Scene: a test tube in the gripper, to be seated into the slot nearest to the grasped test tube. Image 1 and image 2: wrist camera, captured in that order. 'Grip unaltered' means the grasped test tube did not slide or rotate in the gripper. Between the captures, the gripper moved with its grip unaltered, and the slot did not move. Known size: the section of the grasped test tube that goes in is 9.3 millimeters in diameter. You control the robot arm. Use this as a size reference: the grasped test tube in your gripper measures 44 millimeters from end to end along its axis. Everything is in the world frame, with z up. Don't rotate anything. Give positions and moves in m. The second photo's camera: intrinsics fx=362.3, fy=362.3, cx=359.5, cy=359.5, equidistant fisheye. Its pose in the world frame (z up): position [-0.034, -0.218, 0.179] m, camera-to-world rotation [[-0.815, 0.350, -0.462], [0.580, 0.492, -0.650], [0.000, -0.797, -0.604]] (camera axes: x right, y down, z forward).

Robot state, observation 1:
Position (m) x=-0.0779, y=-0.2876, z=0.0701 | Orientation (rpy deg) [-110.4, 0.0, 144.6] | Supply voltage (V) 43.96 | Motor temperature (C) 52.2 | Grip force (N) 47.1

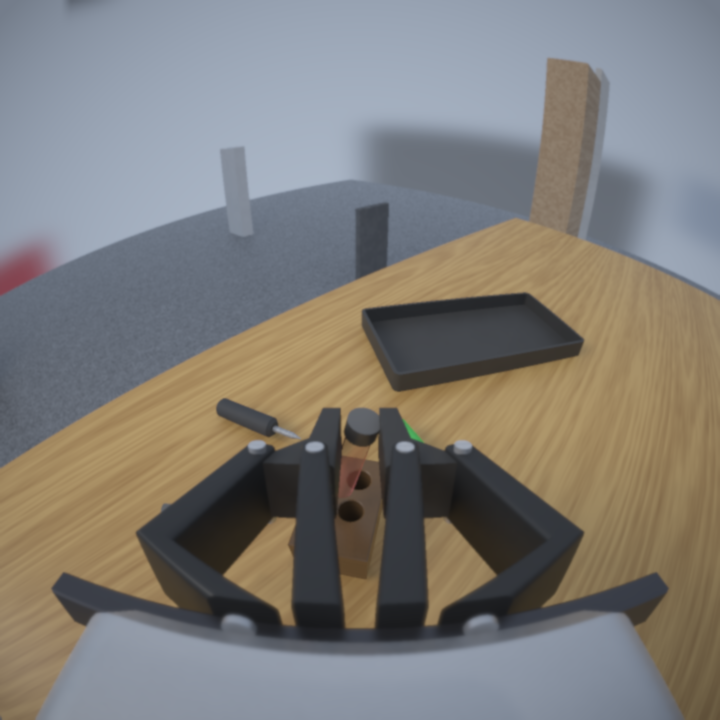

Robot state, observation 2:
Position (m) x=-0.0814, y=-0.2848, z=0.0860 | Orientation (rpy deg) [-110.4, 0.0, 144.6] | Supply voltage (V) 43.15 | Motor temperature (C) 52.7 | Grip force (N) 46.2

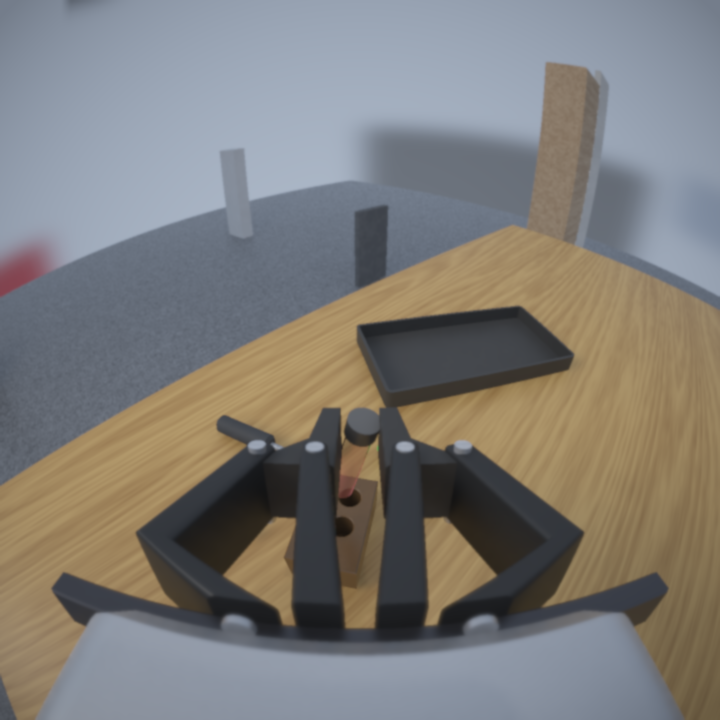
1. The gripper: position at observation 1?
x=-0.0779, y=-0.2876, z=0.0701
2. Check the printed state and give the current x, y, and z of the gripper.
x=-0.0814, y=-0.2848, z=0.0860
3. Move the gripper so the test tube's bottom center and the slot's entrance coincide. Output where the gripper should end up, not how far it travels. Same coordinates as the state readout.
x=-0.0790, y=-0.2826, z=0.0578
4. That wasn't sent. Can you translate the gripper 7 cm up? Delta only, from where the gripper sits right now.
x=0.0000, y=0.0000, z=0.0700
